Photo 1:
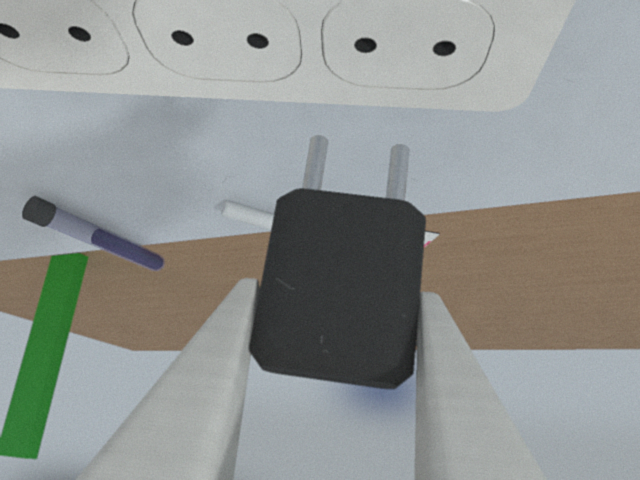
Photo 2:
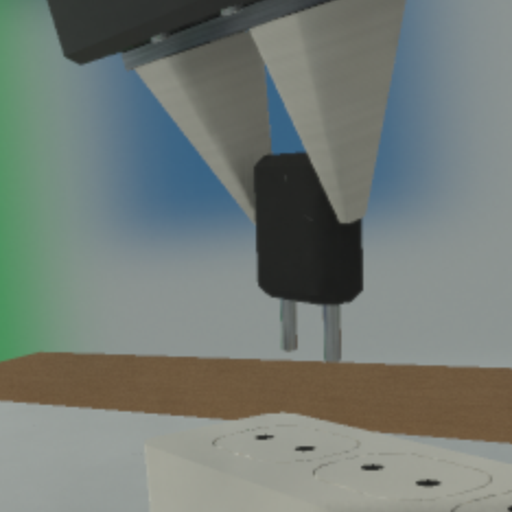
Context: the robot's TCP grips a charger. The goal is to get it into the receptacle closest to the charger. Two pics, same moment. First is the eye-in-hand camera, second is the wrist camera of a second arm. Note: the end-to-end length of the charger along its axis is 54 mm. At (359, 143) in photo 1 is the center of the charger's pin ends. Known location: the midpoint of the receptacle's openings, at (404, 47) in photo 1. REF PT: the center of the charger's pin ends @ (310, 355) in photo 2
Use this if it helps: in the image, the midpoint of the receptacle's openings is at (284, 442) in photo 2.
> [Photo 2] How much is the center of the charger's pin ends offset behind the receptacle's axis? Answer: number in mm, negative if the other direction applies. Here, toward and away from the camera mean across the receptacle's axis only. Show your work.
Photo 2: leading end at (310, 355), receptacle at (284, 442)
Photo 1: leading end at (359, 143), receptacle at (404, 47)
Let g be the gap along the axis, d the offset away from photo 2's camera, and s the offset to the right in photo 2
s ≈ 8.7 mm
In photo 2 it looks 23.2 mm out along the axis: 0.97 g + 0.24 d = 23.2
In photo 1 it looks -9.5 mm across the axis (right is positive): 0.76 d - 0.65 s = -9.5
Solving: g = 25.2 mm, d = -5.1 mm
=> -5.1
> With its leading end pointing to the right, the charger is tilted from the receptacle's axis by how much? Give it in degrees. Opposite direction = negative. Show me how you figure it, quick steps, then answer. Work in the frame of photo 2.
Leading end at (310, 355)
50 mm back along its center line: (305, 169)
If it were straight, that would be at (298, 170)
The difference has a component of 7.0 px to the right
At about 3.91 px/mm, that's 7.0 / 3.91 = 1.8 mm
Its rear end leans asin(1.8 / 50) = 2° that way, so its leading end points to the left
=> -2
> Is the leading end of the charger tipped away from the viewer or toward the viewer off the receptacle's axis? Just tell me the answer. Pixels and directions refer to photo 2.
Away
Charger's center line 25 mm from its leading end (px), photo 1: (346, 241)
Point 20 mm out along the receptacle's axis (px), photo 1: (402, 116)
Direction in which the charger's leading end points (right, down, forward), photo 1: [0.14, -0.92, 0.36]
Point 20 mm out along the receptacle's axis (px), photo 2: (279, 373)
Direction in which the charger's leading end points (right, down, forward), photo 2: [0.07, 0.98, 0.19]
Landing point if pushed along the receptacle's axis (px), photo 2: (316, 445)
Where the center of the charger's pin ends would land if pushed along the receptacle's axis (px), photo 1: (366, 56)
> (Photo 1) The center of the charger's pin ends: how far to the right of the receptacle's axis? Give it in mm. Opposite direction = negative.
-9.4
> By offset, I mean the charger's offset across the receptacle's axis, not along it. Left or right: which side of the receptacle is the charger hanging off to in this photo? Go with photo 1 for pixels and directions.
left
